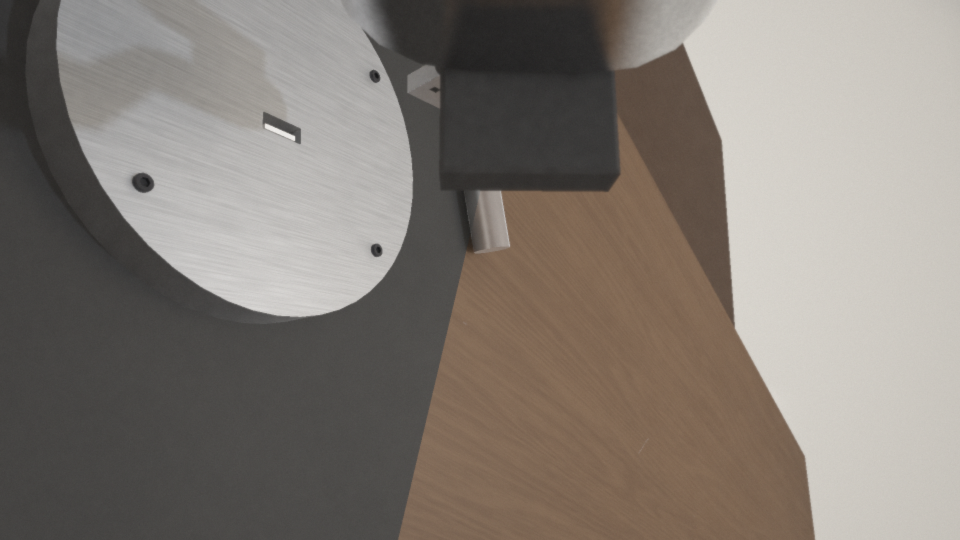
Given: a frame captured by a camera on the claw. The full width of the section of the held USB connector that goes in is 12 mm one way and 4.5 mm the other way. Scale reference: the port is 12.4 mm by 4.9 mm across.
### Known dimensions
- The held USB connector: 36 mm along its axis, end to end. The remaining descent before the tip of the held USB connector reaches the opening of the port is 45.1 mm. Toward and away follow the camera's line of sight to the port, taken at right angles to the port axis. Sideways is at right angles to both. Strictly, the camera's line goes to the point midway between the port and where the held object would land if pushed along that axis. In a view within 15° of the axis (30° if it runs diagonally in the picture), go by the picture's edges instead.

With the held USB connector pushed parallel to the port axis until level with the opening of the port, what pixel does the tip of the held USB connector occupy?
x=296, y=149
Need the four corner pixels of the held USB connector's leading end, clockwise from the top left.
x=406, y=74, x=445, y=94, x=445, y=112, x=406, y=93
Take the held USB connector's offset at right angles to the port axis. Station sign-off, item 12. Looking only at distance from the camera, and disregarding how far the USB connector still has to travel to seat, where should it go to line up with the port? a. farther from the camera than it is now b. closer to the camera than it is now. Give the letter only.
b
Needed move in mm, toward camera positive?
1.0 mm
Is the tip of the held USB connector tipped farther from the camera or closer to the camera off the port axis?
Farther
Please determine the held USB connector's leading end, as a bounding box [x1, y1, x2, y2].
[406, 74, 445, 112]
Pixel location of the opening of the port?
x=282, y=128
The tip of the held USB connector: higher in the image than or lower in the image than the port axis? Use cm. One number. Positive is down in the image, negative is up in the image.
0.64
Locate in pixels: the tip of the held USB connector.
x=426, y=93
